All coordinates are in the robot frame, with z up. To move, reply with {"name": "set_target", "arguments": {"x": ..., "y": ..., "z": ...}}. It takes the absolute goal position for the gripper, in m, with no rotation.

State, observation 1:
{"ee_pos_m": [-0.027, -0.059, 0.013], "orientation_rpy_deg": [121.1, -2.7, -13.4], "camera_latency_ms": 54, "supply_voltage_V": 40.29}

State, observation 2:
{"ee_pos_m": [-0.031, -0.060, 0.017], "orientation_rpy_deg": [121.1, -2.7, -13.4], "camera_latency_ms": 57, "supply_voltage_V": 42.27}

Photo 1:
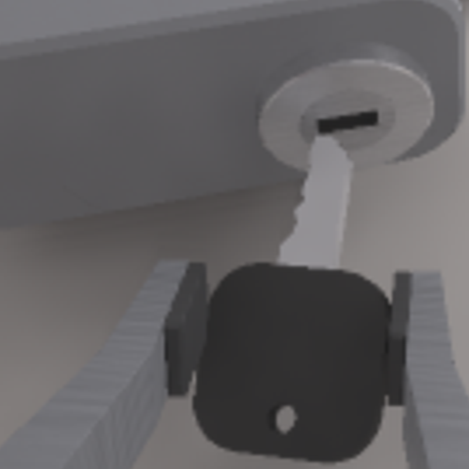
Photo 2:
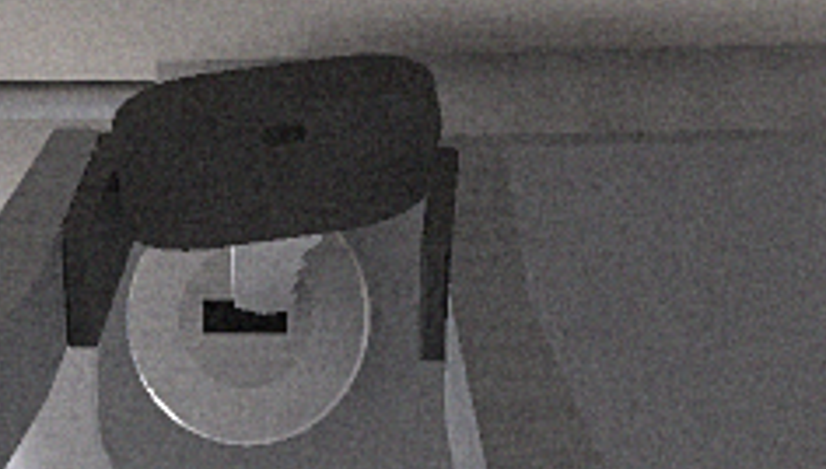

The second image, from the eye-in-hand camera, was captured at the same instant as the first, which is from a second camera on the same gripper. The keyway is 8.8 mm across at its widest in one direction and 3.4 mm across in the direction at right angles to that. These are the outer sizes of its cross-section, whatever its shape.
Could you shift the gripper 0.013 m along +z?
{"name": "set_target", "arguments": {"x": -0.031, "y": -0.060, "z": 0.030}}
